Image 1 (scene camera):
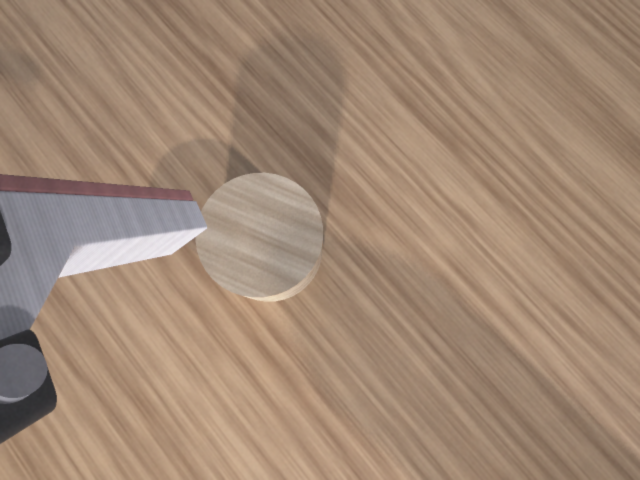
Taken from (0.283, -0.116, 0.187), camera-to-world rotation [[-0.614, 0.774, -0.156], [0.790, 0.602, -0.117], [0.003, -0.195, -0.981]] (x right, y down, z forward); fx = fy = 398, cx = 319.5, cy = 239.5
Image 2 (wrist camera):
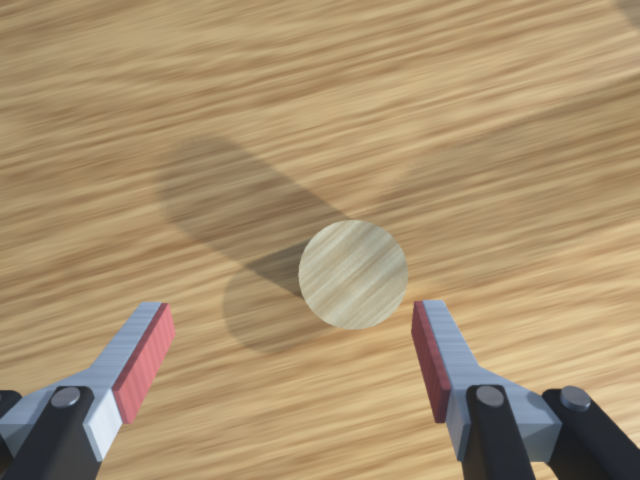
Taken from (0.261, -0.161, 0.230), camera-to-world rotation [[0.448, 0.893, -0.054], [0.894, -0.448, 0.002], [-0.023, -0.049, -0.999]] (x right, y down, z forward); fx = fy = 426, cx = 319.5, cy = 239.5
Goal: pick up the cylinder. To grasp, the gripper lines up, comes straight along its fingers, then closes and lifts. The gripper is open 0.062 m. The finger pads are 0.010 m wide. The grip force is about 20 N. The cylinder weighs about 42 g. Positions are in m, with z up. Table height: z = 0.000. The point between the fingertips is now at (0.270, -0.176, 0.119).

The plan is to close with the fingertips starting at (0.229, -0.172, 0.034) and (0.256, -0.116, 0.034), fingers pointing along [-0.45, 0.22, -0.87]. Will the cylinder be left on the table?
Yes.
